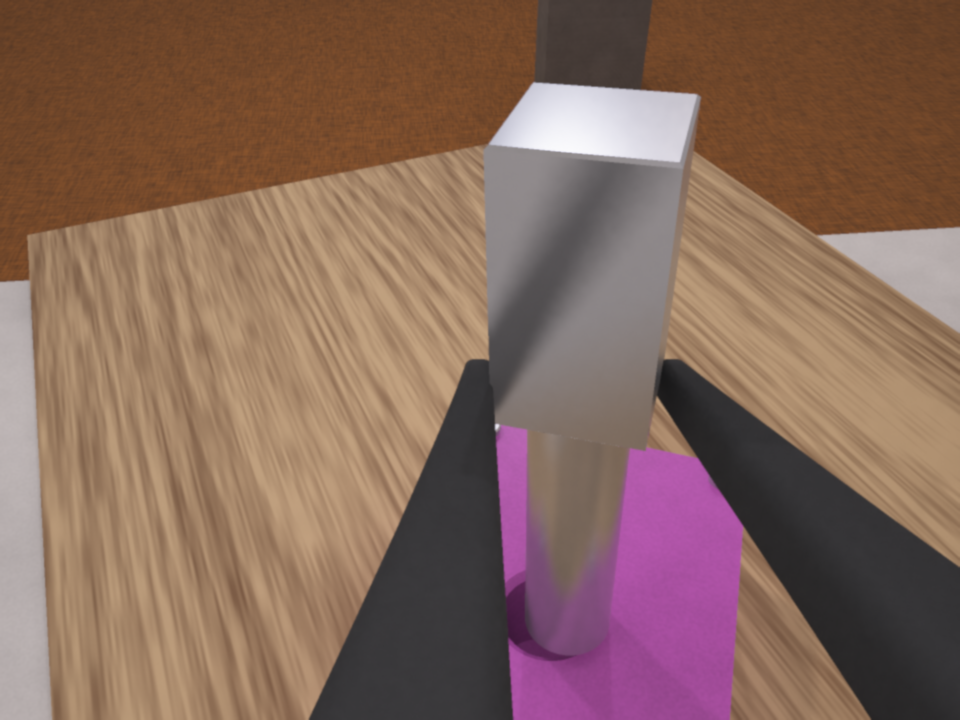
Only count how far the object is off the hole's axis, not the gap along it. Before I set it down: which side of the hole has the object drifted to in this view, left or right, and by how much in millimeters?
Right, 4.1 millimeters
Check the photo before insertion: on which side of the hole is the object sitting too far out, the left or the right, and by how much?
The right, 4.1 mm
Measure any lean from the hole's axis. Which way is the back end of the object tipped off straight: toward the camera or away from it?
The back end is tipped away from the camera.
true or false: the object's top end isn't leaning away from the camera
false
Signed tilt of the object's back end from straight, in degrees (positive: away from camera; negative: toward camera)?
+2°
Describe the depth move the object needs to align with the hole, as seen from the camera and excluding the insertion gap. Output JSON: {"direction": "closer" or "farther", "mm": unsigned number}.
{"direction": "farther", "mm": 1.7}
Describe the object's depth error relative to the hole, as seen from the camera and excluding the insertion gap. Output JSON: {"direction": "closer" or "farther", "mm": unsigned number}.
{"direction": "closer", "mm": 1.7}
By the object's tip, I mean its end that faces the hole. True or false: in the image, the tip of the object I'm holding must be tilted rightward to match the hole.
False
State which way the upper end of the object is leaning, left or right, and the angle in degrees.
Left, 2 degrees
